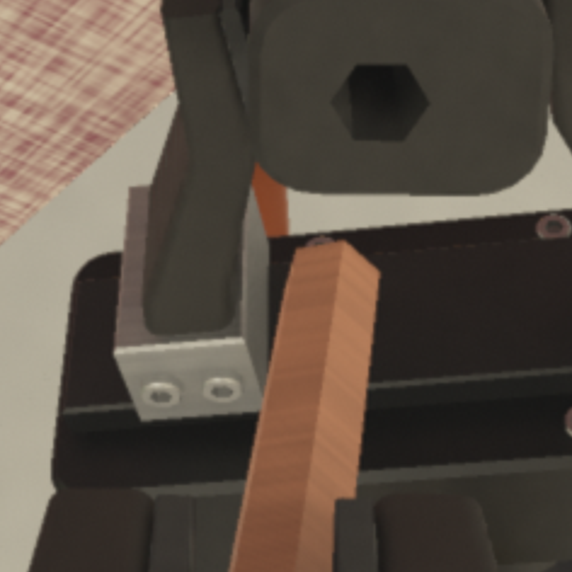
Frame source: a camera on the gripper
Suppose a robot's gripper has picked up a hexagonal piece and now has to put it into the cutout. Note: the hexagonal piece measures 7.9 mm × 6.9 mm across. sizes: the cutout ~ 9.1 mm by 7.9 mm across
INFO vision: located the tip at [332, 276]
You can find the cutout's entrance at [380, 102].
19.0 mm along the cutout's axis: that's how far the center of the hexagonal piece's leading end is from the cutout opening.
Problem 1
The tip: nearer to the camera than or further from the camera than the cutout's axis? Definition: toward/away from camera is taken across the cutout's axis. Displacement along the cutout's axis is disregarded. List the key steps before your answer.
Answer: Tip at [332, 276], cutout at [380, 102]
Gap along the axis ≈ 19.0 mm
Pushed straight in, it lands at [326, 158]
Its miss has a component of 50.8 px further from the camera
Scale that way ≈ 9.64 px/mm
Offset = 50.8 / 9.64 = 5.3 mm
Answer: further
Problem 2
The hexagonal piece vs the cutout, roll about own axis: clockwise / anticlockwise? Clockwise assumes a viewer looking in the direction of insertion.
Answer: anticlockwise
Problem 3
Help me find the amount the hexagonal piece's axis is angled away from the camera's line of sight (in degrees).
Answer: 34
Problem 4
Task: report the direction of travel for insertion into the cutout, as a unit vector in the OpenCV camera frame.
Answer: [0.02, -0.36, 0.93]
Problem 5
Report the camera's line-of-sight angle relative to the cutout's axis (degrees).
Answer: 28
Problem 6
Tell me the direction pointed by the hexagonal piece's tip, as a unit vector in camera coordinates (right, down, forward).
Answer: [0.14, -0.36, 0.92]
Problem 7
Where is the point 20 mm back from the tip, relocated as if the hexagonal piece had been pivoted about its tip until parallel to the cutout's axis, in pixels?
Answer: [341, 441]
